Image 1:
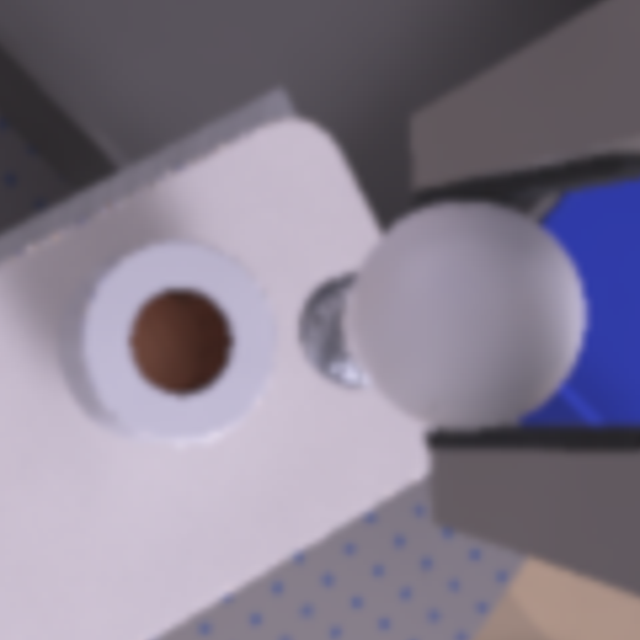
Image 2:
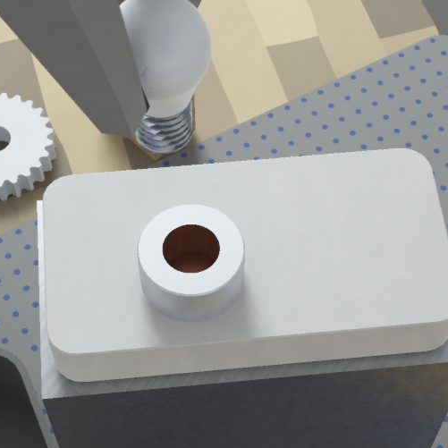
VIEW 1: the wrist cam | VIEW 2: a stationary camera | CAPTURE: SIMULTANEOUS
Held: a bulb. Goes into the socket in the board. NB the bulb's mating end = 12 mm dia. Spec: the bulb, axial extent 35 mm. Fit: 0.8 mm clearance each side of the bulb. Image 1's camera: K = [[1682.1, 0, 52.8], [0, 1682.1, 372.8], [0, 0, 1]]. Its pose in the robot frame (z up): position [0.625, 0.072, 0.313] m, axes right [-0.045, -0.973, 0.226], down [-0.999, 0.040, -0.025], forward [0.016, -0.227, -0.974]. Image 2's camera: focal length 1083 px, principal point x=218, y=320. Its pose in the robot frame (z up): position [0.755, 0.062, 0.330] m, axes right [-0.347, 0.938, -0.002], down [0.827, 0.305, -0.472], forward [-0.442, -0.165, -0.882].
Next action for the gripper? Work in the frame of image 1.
Move the bulb 1 mm toward the top of the picture and 5 mm to the near side. Then push it straight in.

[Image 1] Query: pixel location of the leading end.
x=350, y=330

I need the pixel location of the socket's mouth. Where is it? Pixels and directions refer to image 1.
x=181, y=341

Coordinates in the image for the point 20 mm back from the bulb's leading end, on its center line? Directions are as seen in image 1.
x=439, y=319

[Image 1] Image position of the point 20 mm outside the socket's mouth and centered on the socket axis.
x=235, y=333

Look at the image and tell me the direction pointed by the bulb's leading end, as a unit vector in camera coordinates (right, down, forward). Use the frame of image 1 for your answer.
[-0.23, 0.03, 0.97]

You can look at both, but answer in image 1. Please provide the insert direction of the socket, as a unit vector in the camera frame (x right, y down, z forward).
[-0.23, 0.03, 0.97]

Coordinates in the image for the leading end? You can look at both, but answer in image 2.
x=163, y=131

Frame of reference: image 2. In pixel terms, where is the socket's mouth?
x=191, y=248

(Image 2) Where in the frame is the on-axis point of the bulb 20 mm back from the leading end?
x=158, y=64

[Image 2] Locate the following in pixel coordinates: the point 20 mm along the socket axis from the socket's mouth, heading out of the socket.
x=188, y=199

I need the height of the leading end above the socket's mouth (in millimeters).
40

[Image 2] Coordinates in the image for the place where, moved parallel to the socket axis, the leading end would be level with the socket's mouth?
x=171, y=239

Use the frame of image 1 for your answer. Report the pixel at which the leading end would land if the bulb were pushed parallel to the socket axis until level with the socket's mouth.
x=221, y=346

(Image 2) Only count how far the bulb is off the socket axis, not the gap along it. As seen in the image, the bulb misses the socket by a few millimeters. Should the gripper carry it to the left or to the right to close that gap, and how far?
To the right, 4 mm

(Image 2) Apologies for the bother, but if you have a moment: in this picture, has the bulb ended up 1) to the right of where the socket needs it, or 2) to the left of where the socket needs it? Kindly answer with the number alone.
2

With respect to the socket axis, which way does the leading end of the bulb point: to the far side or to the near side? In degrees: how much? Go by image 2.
0.0°
